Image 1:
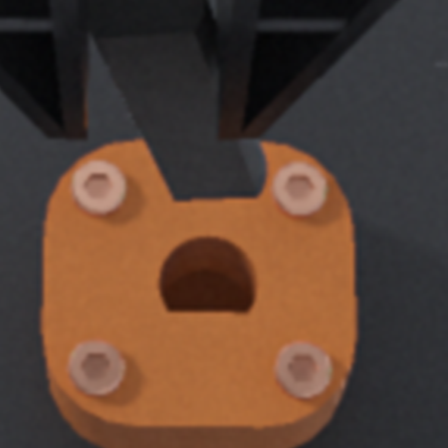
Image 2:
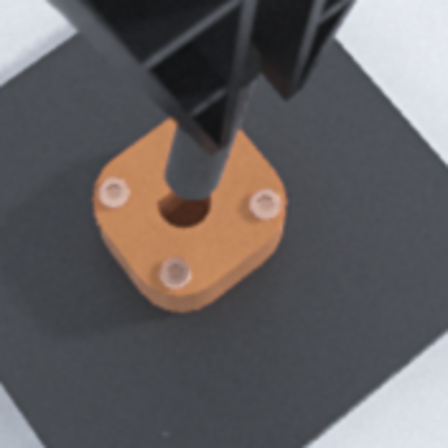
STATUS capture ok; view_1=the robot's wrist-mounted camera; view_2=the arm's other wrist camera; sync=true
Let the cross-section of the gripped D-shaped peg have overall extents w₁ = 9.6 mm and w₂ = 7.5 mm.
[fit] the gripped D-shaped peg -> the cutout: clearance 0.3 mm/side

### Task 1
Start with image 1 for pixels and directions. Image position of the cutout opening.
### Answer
(208, 283)

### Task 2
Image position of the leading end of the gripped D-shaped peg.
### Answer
(216, 171)

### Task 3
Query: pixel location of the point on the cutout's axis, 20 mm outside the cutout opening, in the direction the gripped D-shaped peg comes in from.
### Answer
(213, 225)

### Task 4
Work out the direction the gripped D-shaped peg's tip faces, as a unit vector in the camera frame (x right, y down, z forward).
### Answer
[0.19, 0.40, 0.90]

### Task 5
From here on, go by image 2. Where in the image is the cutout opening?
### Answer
(184, 201)

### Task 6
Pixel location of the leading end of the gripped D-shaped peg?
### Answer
(192, 172)

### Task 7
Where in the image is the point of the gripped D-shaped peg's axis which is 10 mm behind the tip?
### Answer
(199, 148)

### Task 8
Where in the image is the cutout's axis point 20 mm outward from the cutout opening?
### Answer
(181, 168)

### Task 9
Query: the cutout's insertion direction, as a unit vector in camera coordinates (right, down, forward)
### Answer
[0.02, 0.40, 0.92]

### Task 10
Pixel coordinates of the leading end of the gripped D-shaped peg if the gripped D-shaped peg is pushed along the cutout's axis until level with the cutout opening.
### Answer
(194, 216)

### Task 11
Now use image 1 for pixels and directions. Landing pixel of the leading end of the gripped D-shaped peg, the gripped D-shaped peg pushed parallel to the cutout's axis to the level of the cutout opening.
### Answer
(209, 252)

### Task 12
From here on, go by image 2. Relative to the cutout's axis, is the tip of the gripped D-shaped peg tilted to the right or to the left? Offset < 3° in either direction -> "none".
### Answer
Left

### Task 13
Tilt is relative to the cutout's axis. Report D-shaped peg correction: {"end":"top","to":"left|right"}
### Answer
{"end":"top","to":"left"}

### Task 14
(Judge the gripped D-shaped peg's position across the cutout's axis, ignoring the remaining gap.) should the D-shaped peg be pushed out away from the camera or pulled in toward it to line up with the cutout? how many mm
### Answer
pushed out away from the camera, 2.8 mm

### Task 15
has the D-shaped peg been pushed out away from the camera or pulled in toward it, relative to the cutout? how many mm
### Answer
pulled in toward the camera, 2.8 mm
